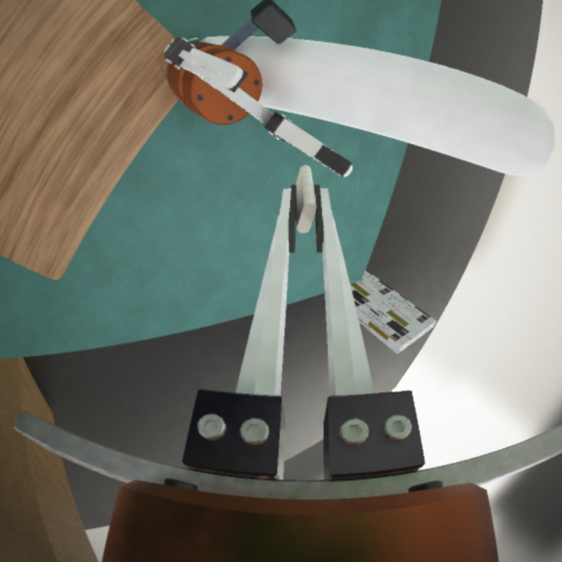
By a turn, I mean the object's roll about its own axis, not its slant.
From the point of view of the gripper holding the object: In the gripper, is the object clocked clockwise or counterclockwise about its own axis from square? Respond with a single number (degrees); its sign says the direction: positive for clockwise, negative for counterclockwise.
16

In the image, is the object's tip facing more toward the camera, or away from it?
away

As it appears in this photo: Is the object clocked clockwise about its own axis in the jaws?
yes
